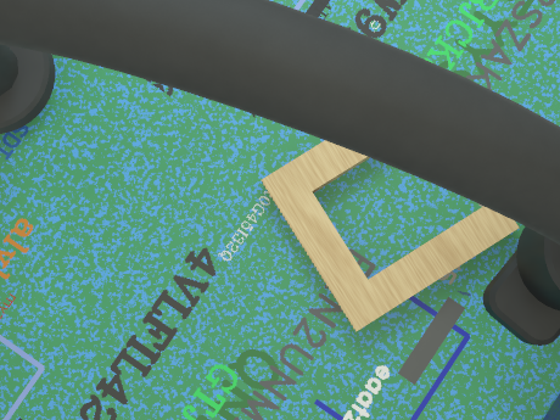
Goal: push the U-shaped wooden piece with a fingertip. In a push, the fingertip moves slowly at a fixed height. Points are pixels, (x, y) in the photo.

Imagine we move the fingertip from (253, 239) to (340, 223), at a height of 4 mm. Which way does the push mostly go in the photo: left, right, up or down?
right

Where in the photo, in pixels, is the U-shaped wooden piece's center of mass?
(375, 213)

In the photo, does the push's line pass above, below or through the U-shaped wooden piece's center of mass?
Through it

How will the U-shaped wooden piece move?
It slides along with almost no turn.
